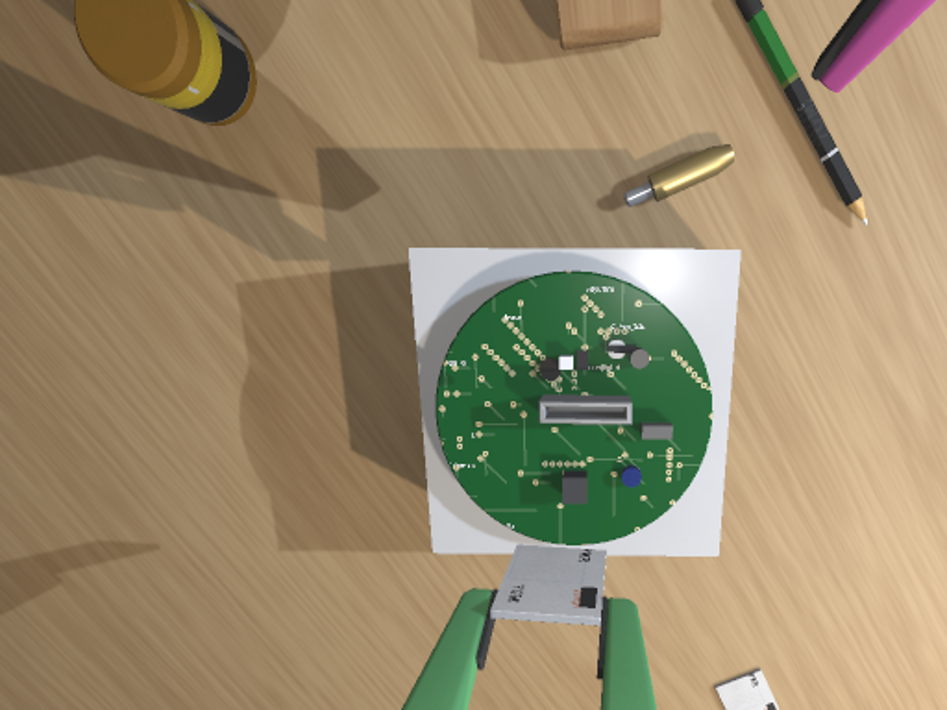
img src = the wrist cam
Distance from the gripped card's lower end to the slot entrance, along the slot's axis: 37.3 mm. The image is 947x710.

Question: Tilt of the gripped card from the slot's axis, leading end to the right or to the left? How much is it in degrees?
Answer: Right, 2 degrees

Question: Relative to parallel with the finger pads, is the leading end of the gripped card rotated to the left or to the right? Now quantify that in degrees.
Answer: 0 degrees

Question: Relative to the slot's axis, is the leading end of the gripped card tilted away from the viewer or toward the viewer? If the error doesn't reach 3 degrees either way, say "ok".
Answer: Toward

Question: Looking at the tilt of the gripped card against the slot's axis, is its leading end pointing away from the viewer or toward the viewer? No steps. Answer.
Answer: Toward

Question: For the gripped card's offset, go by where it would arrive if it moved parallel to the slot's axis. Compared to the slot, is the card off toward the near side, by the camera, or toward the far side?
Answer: Toward the far side, 30.7 mm.

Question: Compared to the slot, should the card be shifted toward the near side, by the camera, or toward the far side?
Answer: Toward the near side, 30.7 mm.

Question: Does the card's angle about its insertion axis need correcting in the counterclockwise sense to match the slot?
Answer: Yes.

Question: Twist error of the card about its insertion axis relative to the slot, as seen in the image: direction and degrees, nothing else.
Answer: clockwise 2°

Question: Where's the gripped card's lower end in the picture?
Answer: [561, 550]

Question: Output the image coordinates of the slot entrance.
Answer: [585, 413]

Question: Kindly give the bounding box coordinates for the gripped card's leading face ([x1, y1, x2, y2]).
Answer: [517, 544, 606, 557]

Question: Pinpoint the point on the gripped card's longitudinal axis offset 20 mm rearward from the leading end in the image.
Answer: [552, 589]

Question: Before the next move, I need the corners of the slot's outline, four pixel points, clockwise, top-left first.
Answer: [544, 407], [625, 408], [625, 419], [544, 418]

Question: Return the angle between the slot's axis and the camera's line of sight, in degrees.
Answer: 11 degrees

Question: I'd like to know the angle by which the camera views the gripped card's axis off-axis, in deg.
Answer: 28 degrees

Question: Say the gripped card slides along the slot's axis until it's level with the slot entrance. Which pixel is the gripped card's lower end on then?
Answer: [569, 504]

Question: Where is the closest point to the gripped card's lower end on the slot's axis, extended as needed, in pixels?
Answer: [580, 440]
